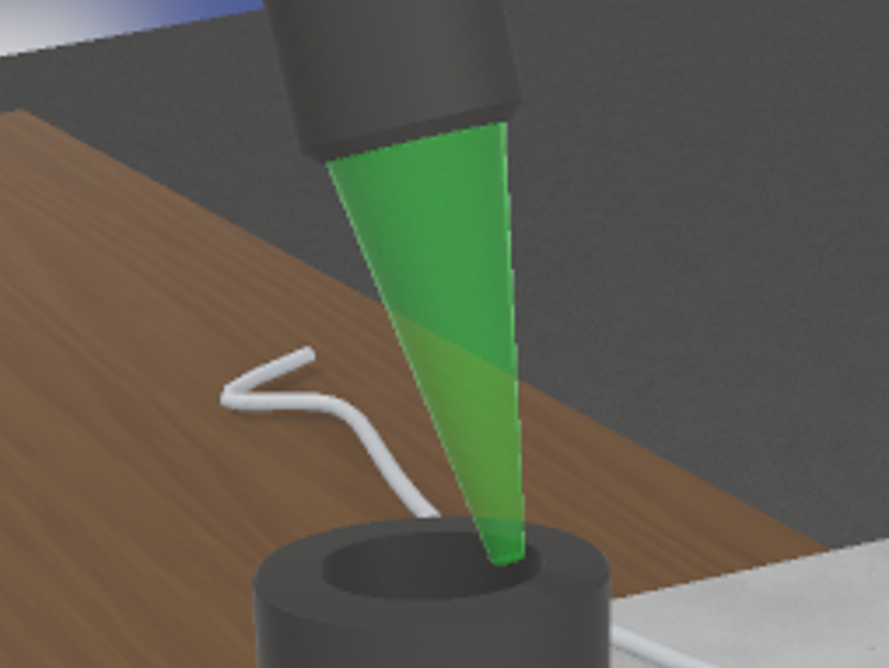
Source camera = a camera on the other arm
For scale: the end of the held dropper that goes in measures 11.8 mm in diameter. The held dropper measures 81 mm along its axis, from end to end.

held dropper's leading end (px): (508, 558)
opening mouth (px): (431, 563)
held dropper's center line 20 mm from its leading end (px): (443, 269)
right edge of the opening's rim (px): (544, 560)
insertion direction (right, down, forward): [0.03, 0.96, 0.27]
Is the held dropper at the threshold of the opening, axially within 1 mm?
yes
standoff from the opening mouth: 1 mm
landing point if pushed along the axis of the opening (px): (508, 567)
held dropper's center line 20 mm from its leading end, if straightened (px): (501, 264)
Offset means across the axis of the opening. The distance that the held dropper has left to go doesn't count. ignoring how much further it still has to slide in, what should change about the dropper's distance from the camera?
make it farther
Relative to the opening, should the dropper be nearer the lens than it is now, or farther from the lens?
Farther
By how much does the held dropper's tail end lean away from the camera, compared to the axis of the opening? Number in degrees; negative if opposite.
3
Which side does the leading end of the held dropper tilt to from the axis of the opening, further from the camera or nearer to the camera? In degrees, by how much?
3° nearer
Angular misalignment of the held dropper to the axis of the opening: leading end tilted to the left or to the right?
right
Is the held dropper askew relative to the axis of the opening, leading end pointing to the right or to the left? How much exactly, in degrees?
11° right
